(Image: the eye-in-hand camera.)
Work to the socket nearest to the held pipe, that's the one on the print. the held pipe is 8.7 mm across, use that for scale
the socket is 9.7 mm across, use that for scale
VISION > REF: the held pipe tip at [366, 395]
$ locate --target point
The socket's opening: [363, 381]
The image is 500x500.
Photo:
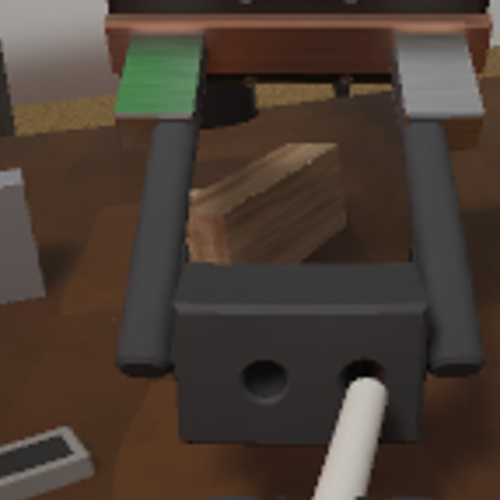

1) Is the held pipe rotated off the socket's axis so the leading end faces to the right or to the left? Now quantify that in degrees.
11° right

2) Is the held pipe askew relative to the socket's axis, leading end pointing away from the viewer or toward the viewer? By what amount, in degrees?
2° away

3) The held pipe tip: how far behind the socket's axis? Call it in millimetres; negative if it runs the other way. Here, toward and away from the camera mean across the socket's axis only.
-1

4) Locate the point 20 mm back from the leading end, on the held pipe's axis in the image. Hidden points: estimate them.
[354, 444]

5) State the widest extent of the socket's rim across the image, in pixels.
43

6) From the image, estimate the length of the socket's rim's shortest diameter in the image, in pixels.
36

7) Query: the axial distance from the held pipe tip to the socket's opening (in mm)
9

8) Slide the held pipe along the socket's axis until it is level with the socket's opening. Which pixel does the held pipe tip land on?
[363, 376]

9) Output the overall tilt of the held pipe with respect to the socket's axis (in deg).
12
